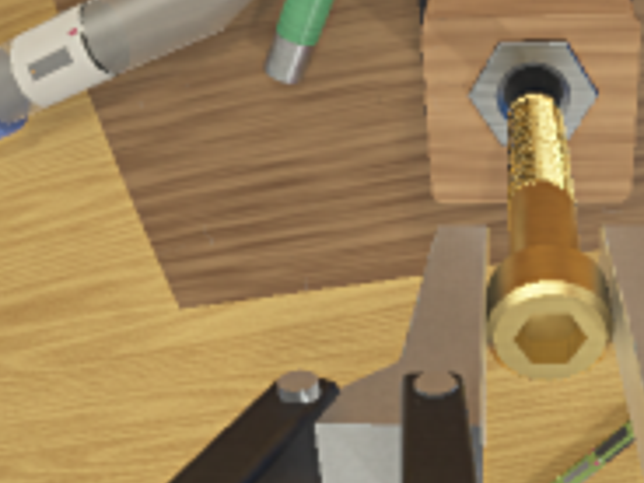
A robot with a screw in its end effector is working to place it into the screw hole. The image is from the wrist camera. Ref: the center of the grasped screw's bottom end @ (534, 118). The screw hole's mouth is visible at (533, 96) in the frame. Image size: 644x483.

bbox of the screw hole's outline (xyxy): [503, 69, 563, 123]
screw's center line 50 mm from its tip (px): (544, 255)
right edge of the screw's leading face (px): (562, 116)
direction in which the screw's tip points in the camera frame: [0.00, -0.56, 0.83]
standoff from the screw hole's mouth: 11 mm
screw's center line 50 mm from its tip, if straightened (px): (544, 255)
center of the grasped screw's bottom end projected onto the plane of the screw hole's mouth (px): (533, 97)

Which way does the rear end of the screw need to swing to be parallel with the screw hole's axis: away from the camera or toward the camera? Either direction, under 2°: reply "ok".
ok

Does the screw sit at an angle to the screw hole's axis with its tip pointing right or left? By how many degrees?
0°

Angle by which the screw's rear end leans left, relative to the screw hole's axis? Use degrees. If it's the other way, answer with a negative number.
0

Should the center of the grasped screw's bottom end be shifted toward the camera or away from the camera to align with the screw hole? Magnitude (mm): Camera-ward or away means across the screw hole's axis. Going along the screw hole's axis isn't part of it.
0 mm
